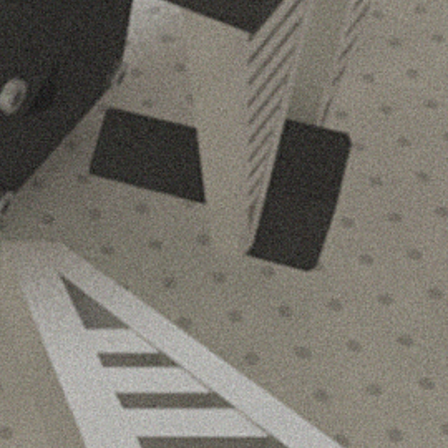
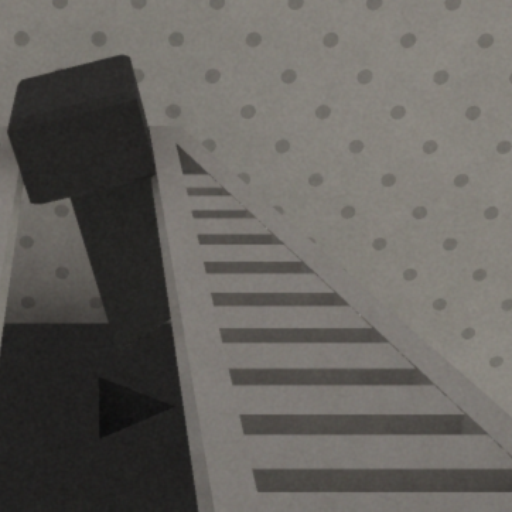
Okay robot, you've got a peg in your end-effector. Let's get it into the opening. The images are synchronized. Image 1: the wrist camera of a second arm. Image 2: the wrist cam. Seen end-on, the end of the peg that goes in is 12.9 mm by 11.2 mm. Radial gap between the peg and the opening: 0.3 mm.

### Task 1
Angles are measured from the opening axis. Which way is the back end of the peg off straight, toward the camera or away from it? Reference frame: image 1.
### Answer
Away from the camera, by 9°.

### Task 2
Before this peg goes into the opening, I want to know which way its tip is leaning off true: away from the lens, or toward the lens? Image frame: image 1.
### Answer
Toward the lens

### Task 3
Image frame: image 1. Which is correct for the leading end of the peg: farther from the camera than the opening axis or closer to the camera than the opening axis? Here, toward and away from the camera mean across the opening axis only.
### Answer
Farther

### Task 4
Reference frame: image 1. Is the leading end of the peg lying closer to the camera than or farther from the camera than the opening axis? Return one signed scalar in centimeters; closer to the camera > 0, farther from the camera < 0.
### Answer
-0.15

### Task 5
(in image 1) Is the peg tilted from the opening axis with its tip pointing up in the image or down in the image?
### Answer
Down

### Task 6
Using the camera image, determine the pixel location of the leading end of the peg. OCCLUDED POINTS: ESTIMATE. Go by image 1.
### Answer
(97, 145)

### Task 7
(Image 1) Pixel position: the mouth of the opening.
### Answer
(46, 92)

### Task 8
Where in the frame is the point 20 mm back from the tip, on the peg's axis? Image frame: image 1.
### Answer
(211, 173)

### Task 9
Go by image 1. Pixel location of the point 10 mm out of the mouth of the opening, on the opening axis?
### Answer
(95, 115)

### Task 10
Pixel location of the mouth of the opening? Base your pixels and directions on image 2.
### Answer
(124, 406)

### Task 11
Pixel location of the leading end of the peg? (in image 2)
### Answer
(140, 322)

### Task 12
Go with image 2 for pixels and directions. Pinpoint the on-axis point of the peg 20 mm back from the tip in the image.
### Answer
(107, 212)

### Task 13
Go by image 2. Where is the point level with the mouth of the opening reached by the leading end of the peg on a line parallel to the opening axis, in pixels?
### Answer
(138, 388)

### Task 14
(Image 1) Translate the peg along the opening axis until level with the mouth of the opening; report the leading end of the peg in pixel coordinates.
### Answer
(37, 115)

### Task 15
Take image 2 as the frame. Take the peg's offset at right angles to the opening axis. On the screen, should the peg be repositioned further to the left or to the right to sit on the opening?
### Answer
It should be repositioned further to the left.
